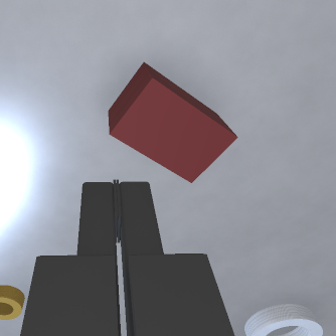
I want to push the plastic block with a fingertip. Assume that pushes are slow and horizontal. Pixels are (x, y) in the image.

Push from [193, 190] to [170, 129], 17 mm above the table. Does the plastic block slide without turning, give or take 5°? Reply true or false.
true
